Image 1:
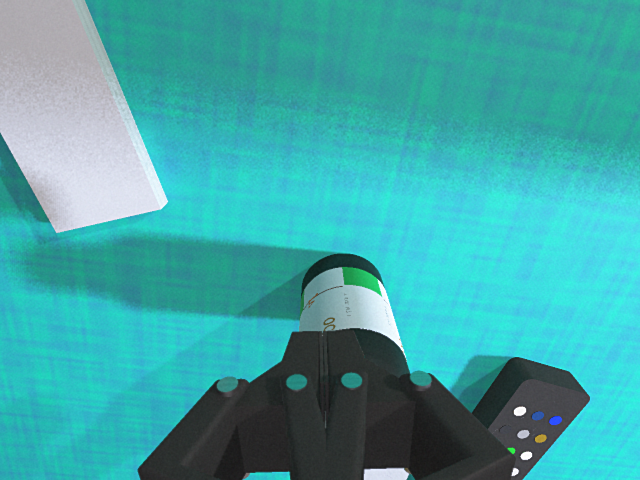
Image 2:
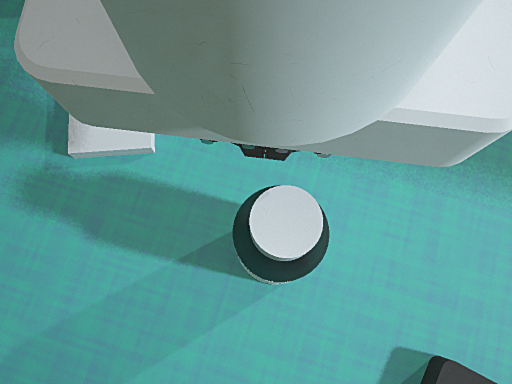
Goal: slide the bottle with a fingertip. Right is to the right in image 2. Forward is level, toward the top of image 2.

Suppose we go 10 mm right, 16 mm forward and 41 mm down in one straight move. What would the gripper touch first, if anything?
Nothing
